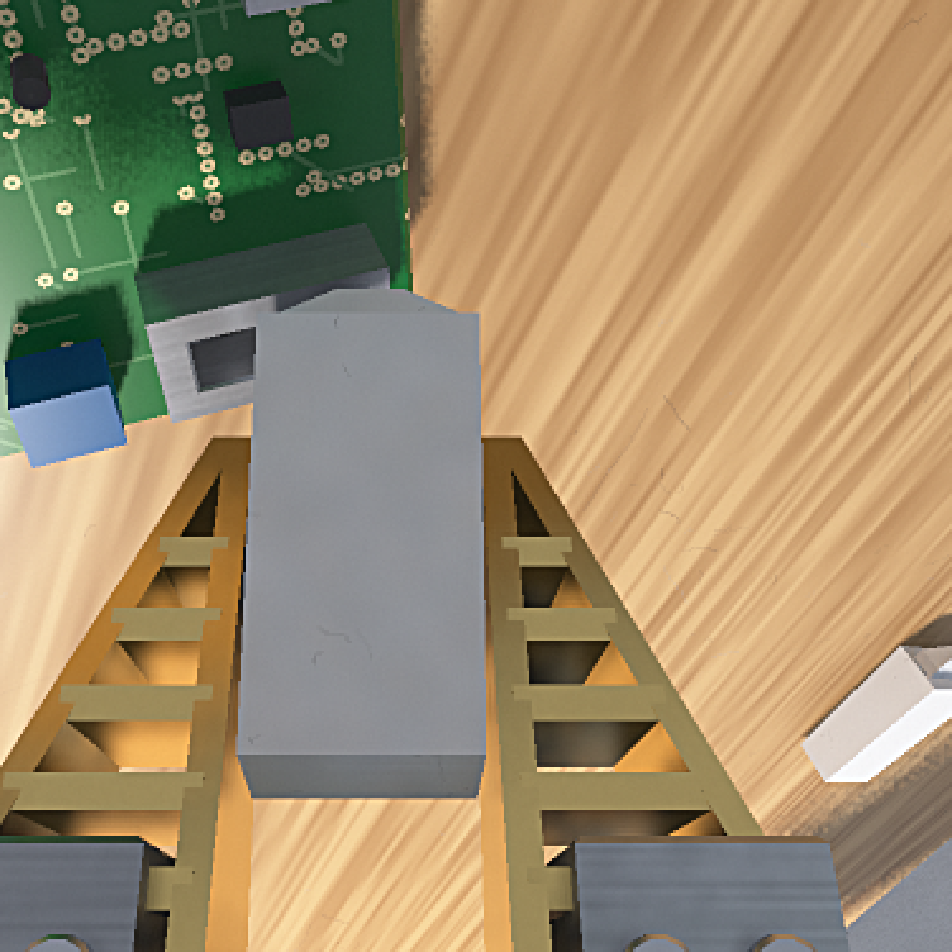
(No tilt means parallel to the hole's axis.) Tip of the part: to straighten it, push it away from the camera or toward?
Away
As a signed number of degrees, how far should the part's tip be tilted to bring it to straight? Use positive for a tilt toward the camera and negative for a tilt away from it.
-6°
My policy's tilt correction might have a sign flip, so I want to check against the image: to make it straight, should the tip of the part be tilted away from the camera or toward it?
The tip should be tilted away from the camera.
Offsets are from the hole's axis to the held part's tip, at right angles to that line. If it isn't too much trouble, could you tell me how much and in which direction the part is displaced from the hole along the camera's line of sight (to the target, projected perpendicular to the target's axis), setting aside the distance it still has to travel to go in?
3.2 mm toward the camera
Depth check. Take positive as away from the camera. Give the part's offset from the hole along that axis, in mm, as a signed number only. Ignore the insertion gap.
-3.2
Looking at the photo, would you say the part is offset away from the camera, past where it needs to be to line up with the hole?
No
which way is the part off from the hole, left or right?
right
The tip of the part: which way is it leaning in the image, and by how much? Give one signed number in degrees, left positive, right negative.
-20°
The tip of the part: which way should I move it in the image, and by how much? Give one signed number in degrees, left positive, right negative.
20°
